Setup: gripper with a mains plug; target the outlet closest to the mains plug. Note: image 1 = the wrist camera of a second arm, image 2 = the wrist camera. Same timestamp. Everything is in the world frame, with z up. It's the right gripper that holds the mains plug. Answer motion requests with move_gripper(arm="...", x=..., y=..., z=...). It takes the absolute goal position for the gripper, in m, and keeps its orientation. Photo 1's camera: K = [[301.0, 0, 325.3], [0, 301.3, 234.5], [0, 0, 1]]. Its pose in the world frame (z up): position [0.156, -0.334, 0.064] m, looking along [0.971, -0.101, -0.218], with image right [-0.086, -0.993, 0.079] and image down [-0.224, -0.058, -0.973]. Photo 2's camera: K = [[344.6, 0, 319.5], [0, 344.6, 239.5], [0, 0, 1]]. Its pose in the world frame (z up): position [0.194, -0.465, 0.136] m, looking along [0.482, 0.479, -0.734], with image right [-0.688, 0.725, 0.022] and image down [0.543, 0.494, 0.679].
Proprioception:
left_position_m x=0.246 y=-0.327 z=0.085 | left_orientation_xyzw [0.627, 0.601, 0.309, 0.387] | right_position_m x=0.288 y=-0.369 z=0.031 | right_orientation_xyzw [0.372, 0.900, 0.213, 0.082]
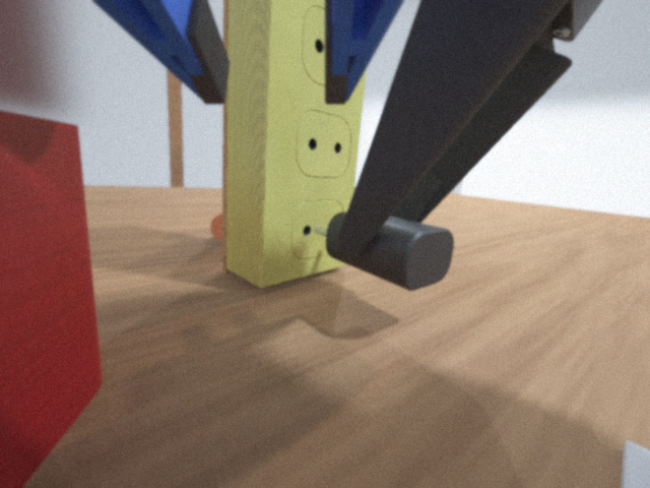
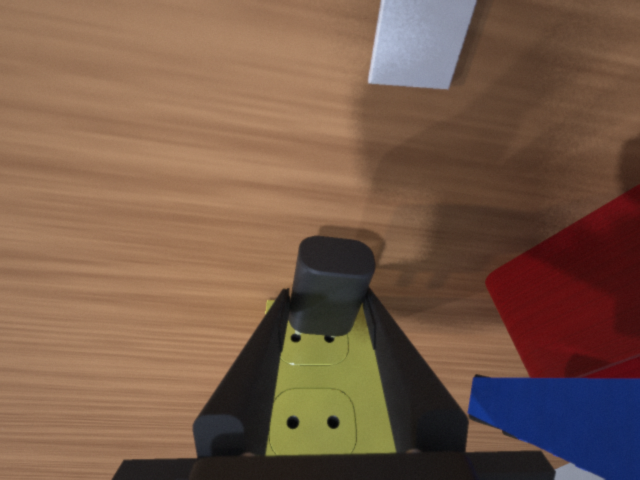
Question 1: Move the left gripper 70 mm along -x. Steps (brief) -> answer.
Now at x=0.246 y=-0.327 z=0.085
Move by x=-0.070 y=0.000 z=0.000
x: 0.246 - 0.070 = 0.176
y: -0.327 + 0.000 = -0.327
z: 0.085 + 0.000 = 0.085
Final answer: move_gripper(arm="left", x=0.176, y=-0.327, z=0.085)
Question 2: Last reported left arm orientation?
[0.627, 0.601, 0.309, 0.387]
